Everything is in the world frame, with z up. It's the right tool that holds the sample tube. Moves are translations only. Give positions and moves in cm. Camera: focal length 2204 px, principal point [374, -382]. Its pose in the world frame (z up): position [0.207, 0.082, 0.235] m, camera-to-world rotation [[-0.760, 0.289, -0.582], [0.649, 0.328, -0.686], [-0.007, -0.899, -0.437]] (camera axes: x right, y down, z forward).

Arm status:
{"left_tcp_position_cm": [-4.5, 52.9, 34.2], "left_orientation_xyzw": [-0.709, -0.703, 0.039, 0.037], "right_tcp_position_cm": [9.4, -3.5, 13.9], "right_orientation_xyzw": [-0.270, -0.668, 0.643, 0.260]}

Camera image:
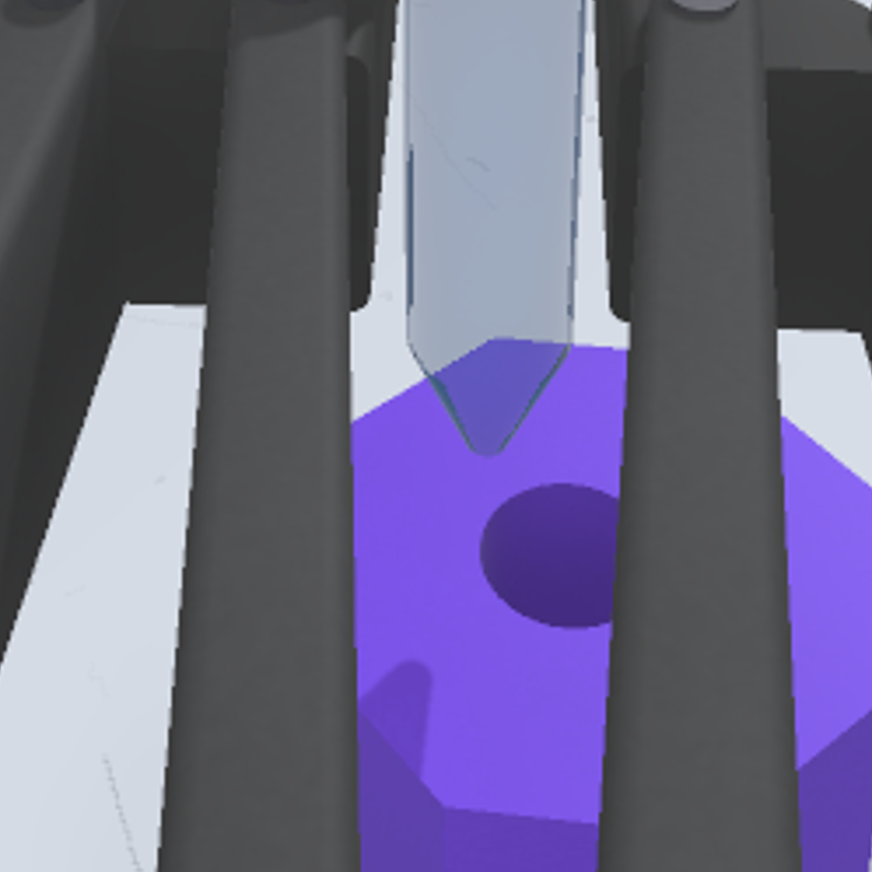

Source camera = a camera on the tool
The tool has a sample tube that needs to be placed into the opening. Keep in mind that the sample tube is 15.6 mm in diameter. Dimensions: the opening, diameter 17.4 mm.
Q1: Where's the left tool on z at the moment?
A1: 34.2
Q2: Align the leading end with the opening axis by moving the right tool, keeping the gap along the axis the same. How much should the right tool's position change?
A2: [-0.5, 0.7, 0.0]
